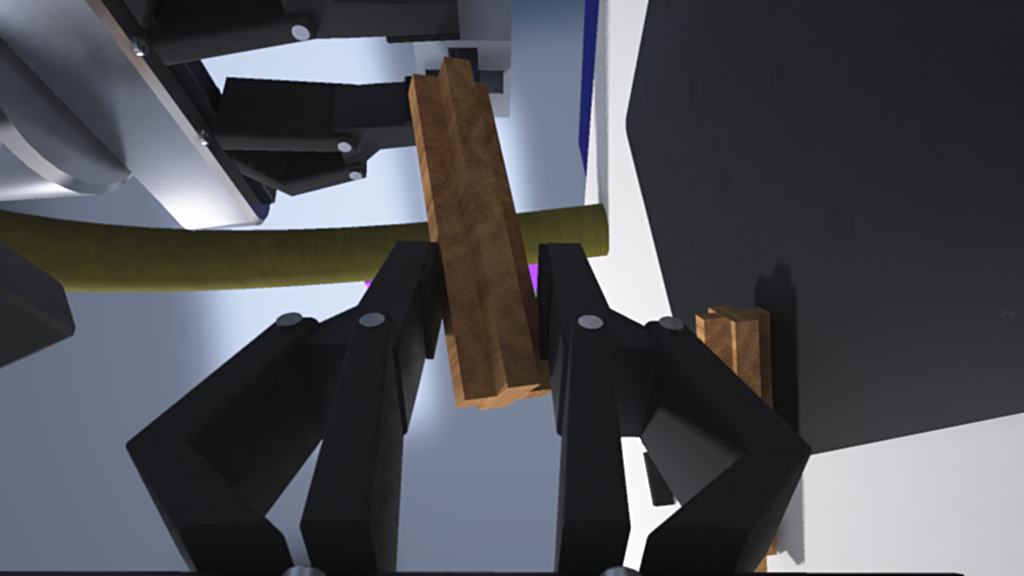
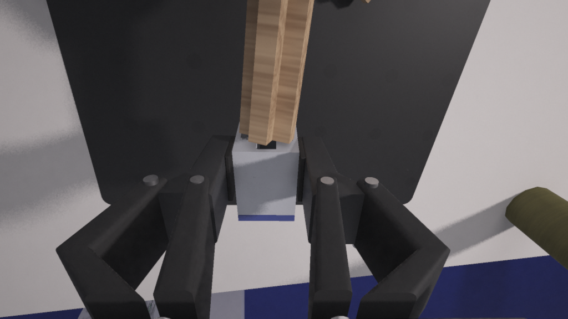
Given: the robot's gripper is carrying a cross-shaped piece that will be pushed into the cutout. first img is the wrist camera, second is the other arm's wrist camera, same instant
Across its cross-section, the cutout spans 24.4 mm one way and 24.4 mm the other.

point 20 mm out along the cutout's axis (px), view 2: (266, 95)
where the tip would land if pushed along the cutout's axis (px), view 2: (266, 141)
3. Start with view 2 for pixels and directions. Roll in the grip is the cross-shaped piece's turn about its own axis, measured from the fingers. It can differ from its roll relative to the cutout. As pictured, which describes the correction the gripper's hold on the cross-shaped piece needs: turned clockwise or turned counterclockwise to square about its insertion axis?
It needs to be turned counterclockwise.
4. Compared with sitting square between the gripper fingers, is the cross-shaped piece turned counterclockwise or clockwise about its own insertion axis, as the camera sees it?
Clockwise
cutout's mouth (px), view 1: (465, 81)
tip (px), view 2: (266, 135)
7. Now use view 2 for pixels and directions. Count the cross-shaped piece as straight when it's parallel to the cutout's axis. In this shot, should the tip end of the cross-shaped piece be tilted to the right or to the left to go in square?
It should be tilted to the right.
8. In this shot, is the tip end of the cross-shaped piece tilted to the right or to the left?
It's tilted to the left.
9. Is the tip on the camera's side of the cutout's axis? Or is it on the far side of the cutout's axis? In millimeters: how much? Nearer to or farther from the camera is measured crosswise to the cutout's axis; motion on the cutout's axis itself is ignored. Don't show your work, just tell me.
camera's side, 5 mm
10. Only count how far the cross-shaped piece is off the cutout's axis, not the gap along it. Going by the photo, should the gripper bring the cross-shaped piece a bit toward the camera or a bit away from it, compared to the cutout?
A bit away from the camera, 5 mm.
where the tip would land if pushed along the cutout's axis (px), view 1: (448, 82)
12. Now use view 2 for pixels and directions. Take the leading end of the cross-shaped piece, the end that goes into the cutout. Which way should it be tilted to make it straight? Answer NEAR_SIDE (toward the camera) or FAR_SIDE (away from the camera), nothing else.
FAR_SIDE
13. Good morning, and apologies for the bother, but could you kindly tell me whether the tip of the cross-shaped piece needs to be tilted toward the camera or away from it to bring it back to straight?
Away
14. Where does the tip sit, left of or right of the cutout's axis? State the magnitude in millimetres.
0 mm
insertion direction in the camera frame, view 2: [-0.03, 0.82, 0.57]
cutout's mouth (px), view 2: (266, 135)
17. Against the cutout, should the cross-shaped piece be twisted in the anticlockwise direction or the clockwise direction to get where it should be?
anticlockwise
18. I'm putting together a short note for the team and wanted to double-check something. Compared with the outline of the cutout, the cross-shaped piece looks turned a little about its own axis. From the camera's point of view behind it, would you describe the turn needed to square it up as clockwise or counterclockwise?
Counterclockwise
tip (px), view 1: (447, 88)
